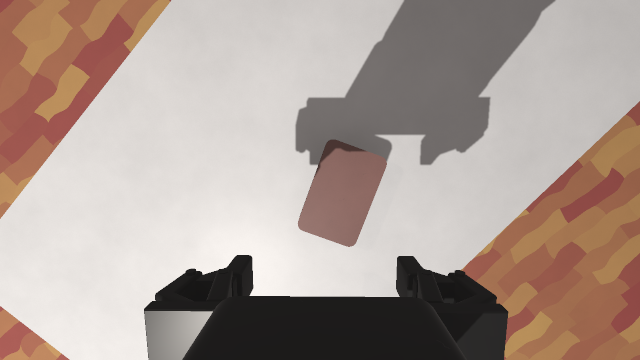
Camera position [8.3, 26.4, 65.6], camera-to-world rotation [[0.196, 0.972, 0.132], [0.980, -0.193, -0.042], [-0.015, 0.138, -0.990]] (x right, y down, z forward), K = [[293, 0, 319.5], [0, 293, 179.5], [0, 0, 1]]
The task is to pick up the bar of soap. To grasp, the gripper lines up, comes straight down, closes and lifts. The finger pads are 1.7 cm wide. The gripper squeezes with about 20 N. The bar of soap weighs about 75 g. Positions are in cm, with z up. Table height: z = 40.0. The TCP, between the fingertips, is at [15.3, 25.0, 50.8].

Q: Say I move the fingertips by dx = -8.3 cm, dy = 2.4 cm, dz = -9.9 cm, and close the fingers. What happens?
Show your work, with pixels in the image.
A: Open fingertips: [287, 121] and [379, 121]
Their height above the table: 0.8 cm
Way in: clear.
Between the pads: nothing. They close 0.7 cm to the side of it.
Answer: The fingers miss it, and close on air.

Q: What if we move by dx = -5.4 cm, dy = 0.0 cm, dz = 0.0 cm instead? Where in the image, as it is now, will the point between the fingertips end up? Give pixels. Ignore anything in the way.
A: [303, 174]

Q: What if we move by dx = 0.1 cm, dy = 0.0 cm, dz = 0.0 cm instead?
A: [324, 274]

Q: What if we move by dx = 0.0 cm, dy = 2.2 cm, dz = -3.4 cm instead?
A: [358, 242]
